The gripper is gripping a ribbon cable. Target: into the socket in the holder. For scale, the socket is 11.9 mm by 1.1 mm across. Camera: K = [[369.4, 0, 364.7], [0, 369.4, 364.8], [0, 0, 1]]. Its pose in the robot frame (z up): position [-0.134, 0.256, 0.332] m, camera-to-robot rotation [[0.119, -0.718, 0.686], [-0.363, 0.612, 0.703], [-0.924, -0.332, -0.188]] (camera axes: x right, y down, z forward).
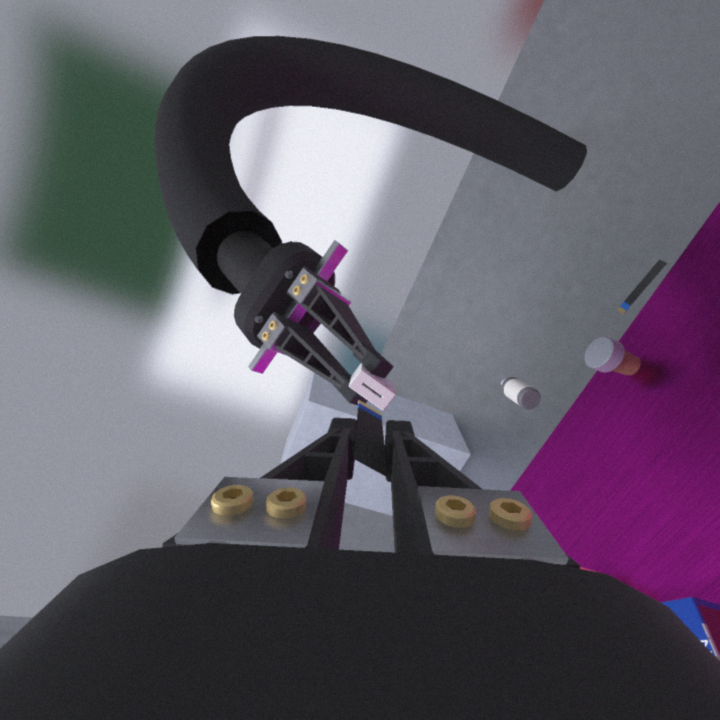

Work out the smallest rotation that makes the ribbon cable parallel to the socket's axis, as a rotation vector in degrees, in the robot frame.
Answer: [-1, 1, 0]
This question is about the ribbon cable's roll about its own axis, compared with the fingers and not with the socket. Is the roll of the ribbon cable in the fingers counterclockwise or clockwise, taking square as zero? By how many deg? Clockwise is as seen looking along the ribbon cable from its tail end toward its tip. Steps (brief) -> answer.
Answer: Across its tip, its midline runs from (358, 400) to (381, 413)
Square in the fingers, that would run from (356, 406) to (382, 407)
So it's rolled about 28° clockwise
Final answer: 28 degrees clockwise
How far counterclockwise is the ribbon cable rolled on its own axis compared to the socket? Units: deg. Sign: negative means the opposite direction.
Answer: +6
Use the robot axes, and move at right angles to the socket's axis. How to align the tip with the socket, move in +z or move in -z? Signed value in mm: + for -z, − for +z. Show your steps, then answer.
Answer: Move right ≈ 0.8 mm, along [0.08, -0.35, -0.93]
Move away from the camera ≈ -1.2 mm, along [-0.58, 0.75, -0.33]
z: 0.8 × -0.93 + -1.2 × -0.33 = -0.3 mm
Final answer: +0.3
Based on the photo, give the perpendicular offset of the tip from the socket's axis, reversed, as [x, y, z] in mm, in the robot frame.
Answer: [0.8, -1.2, -0.4]
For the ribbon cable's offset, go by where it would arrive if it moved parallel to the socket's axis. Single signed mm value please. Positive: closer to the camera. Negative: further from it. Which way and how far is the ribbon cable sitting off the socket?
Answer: -1.2
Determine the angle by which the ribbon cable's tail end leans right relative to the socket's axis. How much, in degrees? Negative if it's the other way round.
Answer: +1
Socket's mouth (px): (372, 390)
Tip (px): (369, 407)
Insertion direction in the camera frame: [0.03, -0.19, 0.98]
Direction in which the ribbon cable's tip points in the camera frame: [0.01, -0.19, 0.98]
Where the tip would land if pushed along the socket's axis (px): (370, 392)
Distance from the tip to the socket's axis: 1.5 mm
